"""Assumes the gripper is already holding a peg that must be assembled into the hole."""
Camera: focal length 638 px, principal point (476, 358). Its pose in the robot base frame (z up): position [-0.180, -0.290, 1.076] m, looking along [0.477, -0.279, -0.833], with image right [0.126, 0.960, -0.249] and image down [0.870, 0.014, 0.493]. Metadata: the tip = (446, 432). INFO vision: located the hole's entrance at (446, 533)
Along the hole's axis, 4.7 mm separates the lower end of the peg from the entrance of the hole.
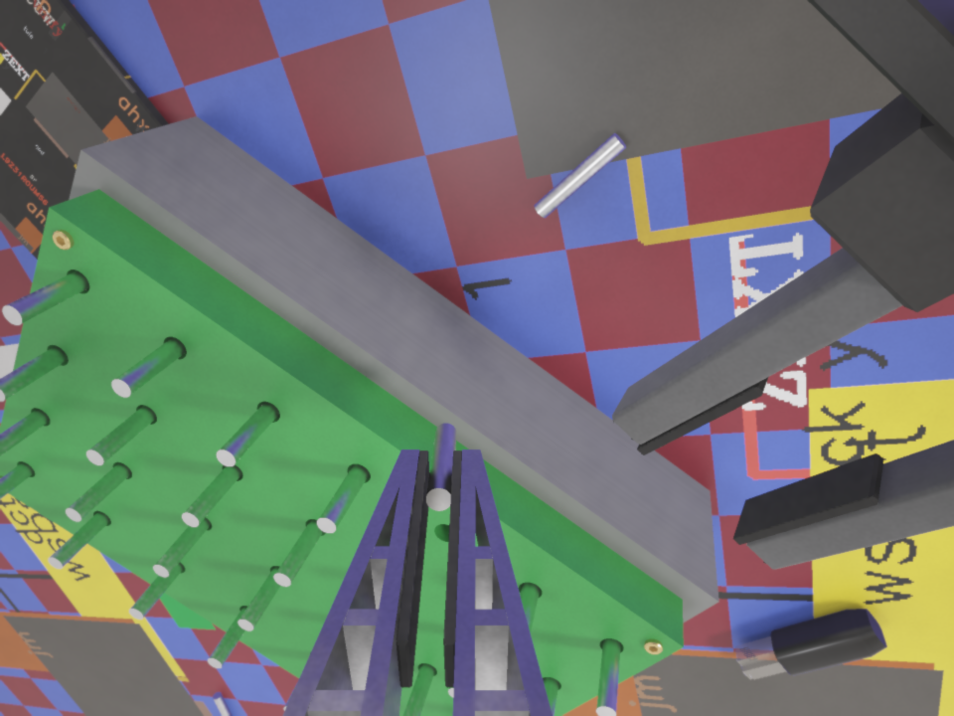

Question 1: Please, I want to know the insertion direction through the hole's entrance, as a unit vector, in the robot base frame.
[0.00, 0.00, -1.00]

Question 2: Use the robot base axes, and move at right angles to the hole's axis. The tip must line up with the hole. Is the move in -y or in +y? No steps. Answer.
-y

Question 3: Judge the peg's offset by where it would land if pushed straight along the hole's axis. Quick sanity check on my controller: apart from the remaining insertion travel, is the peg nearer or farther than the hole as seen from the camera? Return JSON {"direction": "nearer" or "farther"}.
{"direction": "nearer"}

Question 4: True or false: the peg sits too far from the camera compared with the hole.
False

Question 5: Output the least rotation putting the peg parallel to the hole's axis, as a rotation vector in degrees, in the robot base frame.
[16, 10, 0]

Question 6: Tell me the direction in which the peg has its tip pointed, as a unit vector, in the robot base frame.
[0.17, -0.27, -0.95]

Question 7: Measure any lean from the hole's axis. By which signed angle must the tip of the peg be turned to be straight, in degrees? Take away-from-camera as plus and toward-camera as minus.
-15.9°
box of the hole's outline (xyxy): [434, 524, 457, 542]
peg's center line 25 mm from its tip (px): (440, 488)
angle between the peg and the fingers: 10.8 degrees
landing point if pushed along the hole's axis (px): (451, 421)
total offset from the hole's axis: 37.7 mm
